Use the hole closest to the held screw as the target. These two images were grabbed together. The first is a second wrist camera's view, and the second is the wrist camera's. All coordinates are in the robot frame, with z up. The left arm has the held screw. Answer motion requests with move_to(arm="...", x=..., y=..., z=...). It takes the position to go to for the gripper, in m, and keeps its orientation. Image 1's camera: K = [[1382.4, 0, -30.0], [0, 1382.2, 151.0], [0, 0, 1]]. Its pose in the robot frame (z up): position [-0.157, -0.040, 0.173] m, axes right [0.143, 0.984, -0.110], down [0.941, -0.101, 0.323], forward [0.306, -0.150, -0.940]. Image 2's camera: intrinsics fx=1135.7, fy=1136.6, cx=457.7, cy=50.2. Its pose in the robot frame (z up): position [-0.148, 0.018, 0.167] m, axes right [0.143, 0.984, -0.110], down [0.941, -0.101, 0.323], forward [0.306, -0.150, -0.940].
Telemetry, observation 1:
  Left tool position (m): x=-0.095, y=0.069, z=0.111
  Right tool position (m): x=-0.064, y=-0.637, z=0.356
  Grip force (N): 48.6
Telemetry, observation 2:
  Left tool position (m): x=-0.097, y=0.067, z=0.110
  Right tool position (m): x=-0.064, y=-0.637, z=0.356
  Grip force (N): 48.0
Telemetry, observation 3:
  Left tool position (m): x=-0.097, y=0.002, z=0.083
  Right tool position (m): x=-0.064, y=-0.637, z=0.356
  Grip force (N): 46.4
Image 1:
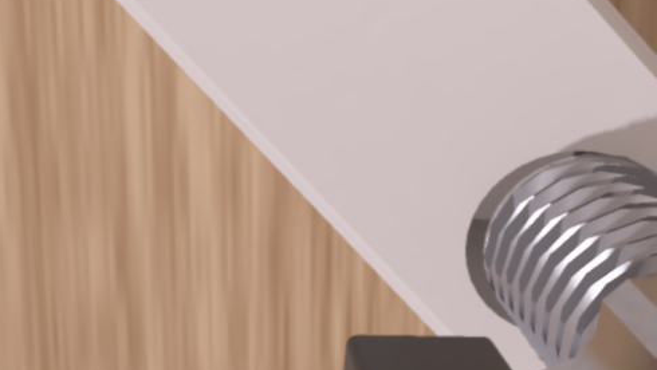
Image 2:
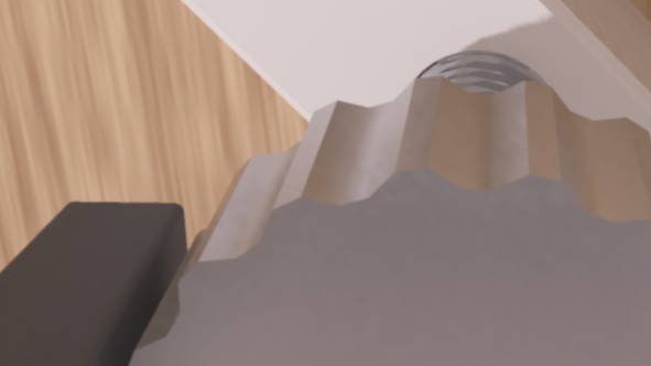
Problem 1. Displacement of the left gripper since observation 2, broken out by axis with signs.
x=0.000, y=-0.065, z=-0.027
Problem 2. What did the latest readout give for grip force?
46.4 N
